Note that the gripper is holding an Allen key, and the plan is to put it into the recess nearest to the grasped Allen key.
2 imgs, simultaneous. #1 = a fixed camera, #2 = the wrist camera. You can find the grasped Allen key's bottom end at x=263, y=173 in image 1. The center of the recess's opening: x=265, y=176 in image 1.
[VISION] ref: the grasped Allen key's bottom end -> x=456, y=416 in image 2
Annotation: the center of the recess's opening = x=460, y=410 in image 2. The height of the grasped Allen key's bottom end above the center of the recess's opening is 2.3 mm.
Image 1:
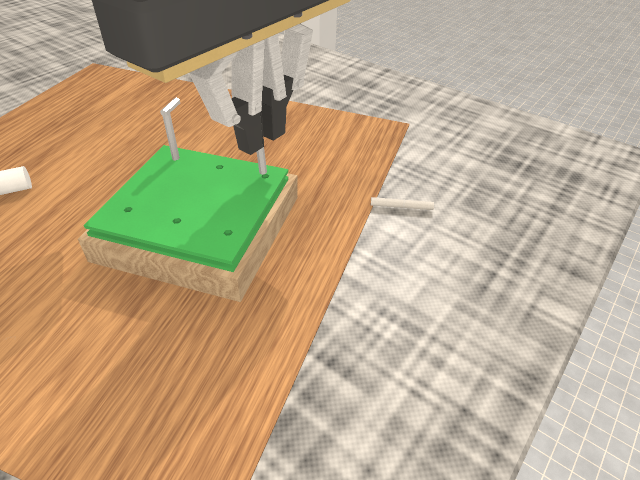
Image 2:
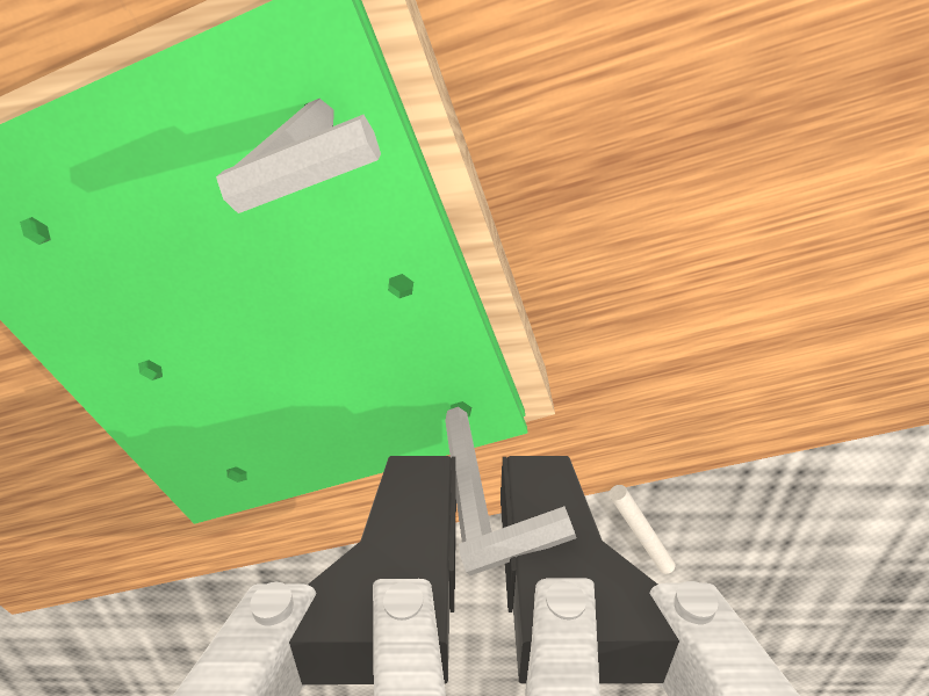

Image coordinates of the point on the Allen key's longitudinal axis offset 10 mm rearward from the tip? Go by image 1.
x=261, y=156
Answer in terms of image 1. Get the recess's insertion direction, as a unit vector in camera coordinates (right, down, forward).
[-0.01, 0.74, 0.68]
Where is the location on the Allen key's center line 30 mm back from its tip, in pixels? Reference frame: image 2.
x=474, y=522
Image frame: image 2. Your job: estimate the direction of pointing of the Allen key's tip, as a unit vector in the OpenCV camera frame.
[-0.11, -0.40, 0.91]
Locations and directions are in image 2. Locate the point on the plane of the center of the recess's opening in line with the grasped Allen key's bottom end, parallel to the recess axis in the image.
x=456, y=408
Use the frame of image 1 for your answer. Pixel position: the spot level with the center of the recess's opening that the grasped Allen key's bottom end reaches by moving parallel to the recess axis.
x=263, y=176
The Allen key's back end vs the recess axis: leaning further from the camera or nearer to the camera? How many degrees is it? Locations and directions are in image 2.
Nearer, 10°
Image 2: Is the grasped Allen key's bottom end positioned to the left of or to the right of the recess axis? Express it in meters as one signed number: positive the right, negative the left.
-0.001
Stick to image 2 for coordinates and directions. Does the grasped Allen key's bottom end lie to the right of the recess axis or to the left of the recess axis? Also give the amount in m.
Left, 0.001 m
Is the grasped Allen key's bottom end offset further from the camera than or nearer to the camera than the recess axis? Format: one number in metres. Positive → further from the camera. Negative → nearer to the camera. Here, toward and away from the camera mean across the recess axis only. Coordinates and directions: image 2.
-0.001
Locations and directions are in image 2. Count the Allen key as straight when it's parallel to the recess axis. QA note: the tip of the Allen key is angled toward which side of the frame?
Left
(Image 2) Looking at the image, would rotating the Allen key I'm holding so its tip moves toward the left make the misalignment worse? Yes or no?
Yes
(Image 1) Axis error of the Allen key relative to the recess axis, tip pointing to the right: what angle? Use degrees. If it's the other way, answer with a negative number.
3
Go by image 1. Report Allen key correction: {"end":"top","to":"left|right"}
{"end":"top","to":"right"}
